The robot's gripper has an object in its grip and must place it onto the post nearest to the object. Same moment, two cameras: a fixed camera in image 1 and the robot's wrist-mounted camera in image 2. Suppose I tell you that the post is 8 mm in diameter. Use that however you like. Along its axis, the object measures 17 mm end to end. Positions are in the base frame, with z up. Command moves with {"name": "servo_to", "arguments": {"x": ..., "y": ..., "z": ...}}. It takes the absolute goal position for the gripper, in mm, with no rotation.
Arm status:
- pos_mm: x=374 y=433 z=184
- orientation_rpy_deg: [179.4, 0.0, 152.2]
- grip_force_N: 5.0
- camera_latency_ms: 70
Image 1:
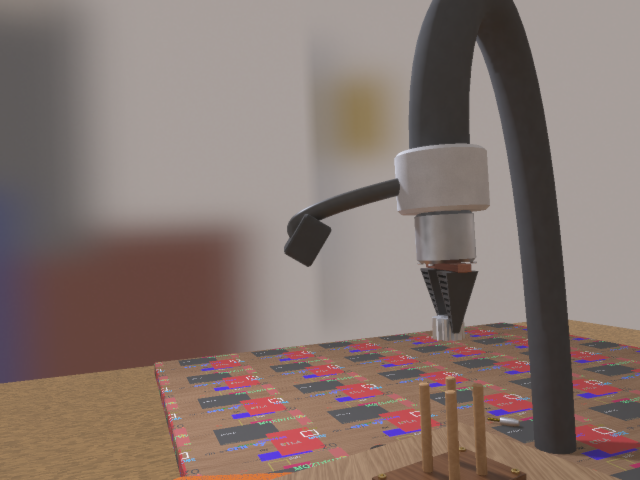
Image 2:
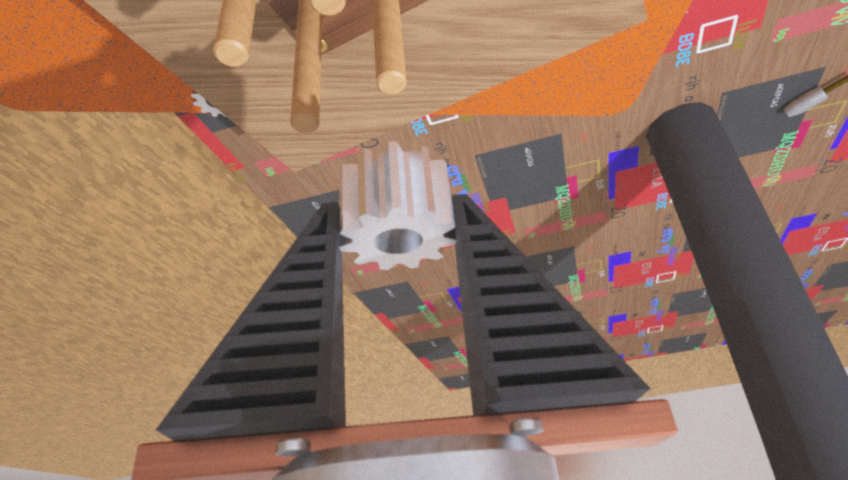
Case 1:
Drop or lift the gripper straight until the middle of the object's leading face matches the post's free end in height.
{"name": "servo_to", "arguments": {"x": 374, "y": 433, "z": 153}}
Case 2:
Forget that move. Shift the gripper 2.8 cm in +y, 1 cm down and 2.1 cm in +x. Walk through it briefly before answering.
Now at x=374 y=433 z=184
Move by x=21 y=28 z=-10
x: 374 + 21 = 395
y: 433 + 28 = 461
z: 184 - 10 = 174
Answer: {"name": "servo_to", "arguments": {"x": 395, "y": 461, "z": 174}}
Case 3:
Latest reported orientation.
[179.4, 0.0, 152.2]
